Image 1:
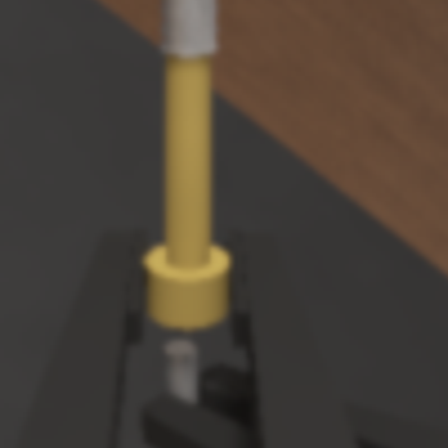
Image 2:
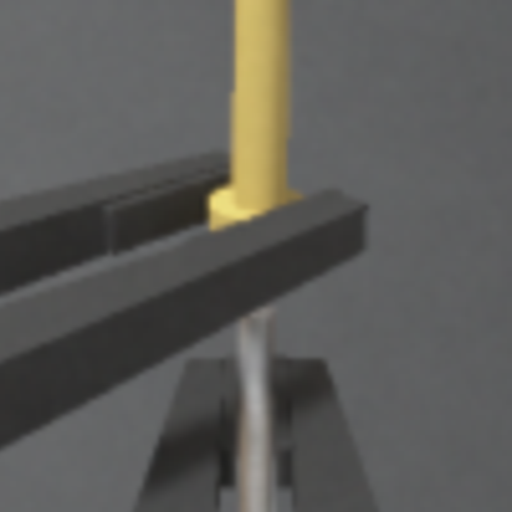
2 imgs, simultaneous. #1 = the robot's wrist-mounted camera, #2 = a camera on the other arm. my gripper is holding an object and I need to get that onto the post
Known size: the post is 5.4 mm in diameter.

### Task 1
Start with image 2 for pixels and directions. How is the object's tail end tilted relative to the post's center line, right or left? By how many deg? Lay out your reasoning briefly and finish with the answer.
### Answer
Leading end at (258, 263)
30 mm back along its center line: (262, 61)
If it were straight, that would be at (258, 58)
The difference has a component of 3.9 px right
At about 7.39 px/mm, that's 3.9 / 7.39 = 0.5 mm
Its tail end leans asin(0.5 / 30) = 1° that way, so its leading end points left
=> Right, 1°

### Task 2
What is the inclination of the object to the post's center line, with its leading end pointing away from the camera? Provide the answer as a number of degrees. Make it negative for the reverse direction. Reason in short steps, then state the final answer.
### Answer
If it were straight, the object would be seen about 69° from end-on
It's seen about 65° from end-on
Its tail end leans 69 - 65 = 4° toward the camera, so its leading end points away from the camera
=> 4

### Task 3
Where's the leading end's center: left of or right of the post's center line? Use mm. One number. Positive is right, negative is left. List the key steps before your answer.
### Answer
Leading end at (258, 263), post at (256, 310)
Gap along the axis ≈ 8.4 mm
Pushed straight on, it lands at (258, 316)
Its miss has a component of 2.1 px right
Scale that way ≈ 6.75 px/mm
Offset = 2.1 / 6.75 = 0.3 mm
=> 0.3
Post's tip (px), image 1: (179, 348)
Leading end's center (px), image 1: (187, 309)
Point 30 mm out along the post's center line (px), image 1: (169, 190)
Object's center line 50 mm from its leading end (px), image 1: (188, 25)
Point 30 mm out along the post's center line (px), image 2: (256, 113)
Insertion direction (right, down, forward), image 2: [0.00, 0.92, 0.40]
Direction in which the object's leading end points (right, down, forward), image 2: [-0.02, 0.89, 0.46]
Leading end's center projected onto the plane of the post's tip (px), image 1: (189, 351)
